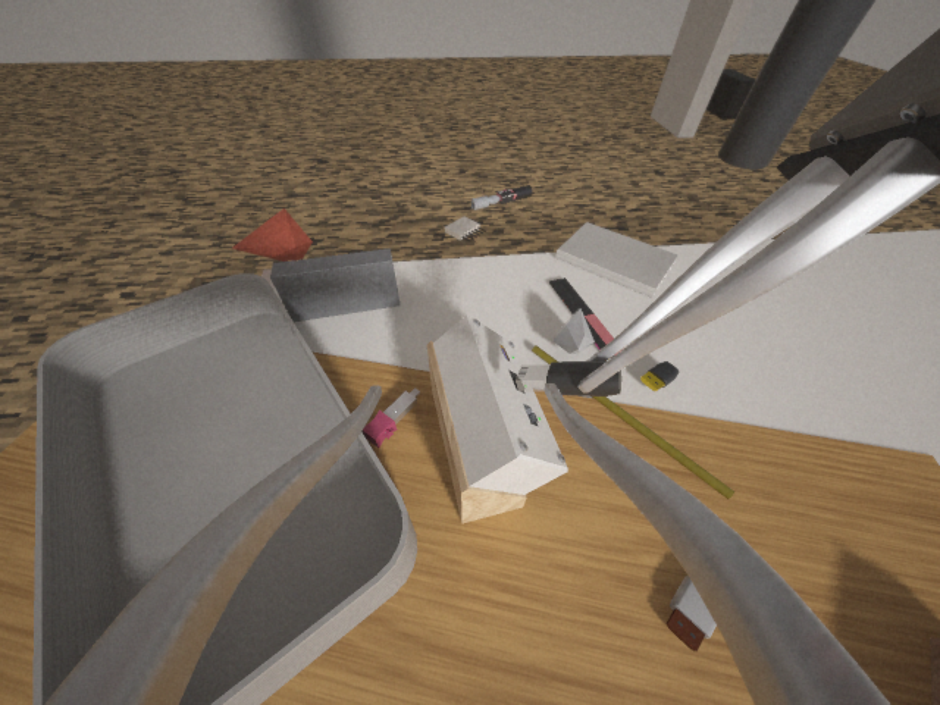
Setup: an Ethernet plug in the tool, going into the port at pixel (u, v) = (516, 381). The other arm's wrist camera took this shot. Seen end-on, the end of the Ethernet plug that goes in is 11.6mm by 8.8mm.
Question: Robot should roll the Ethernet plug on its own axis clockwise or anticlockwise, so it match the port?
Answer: anticlockwise

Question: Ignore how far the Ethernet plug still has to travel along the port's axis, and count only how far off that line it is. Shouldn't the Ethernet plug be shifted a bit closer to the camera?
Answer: No

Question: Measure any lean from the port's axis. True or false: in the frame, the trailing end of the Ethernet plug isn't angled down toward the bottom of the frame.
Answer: False

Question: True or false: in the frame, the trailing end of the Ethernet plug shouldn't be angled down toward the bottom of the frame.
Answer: True

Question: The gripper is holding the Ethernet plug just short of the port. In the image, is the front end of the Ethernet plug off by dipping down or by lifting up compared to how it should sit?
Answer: up
